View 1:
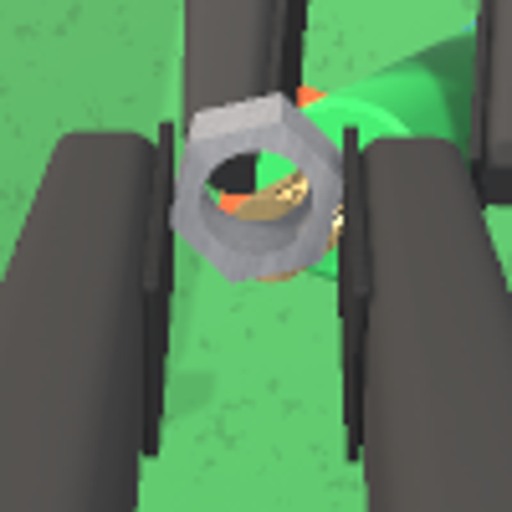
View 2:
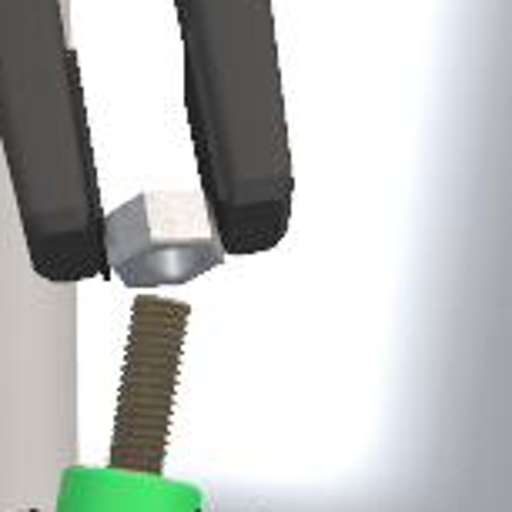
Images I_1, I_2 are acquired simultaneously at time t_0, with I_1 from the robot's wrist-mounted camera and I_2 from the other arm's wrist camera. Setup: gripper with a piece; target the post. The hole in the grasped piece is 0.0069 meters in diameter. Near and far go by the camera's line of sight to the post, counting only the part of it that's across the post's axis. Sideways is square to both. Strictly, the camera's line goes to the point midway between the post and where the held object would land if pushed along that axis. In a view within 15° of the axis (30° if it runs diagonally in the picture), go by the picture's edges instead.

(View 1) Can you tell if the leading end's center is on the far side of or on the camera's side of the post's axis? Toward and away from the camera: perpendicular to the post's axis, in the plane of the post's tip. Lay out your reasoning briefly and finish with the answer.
View 1: leading end at [257, 170], post at [267, 239]
View 2: leading end at [167, 265], post at [162, 301]
Let g be the gap along the axis, d the offset away from view 1's camera, and s the offset downward in view 1
s ≈ -4.0 mm
In view 1 it looks -1.8 mm out along the axis: 0.37 g + 0.93 d + 0.04 s = -1.8
In view 2 it looks 3.3 mm out along the axis: 0.98 g - 0.11 d - 0.16 s = 3.3
Solving: g = 2.4 mm, d = -2.7 mm
Final answer: camera's side
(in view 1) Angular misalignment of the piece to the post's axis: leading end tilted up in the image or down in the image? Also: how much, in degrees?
20 degrees up
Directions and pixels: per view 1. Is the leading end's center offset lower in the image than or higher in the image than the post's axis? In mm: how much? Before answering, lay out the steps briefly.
Leading end at [257, 170], post at [267, 239]
Gap along the axis ≈ 2.4 mm
Pushed straight on, it lands at [269, 164]
Its miss has a component of 63.5 px up in the image
Scale that way ≈ 15.71 px/mm
Offset = 63.5 / 15.71 = 4.0 mm
Final answer: 4.0 mm higher
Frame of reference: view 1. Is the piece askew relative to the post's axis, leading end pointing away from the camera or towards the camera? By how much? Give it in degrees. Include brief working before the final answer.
Leading end at [257, 170]
10 mm back along its center line: [256, 237]
If it were straight, that would be at [203, 200]
The difference has a component of 22.5 px towards the camera
At about 15.91 px/mm, that's 22.5 / 15.91 = 1.4 mm
Its rear end leans asin(1.4 / 10) = 8° that way, so its leading end points away from the camera
Final answer: 8 degrees away
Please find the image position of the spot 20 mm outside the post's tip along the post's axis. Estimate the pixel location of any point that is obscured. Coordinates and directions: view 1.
[154, 311]
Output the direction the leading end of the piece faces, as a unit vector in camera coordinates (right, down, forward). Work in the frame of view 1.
[0.01, -0.33, 0.94]
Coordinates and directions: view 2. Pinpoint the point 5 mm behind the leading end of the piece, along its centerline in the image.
[159, 216]
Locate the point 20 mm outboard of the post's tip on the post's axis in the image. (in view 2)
[196, 96]
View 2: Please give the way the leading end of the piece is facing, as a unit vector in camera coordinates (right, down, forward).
[0.15, 0.95, -0.26]
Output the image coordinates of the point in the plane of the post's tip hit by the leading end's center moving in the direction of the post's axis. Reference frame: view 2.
[163, 291]
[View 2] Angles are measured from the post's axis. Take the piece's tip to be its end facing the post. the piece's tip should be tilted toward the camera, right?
no
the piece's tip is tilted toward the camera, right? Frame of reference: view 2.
yes
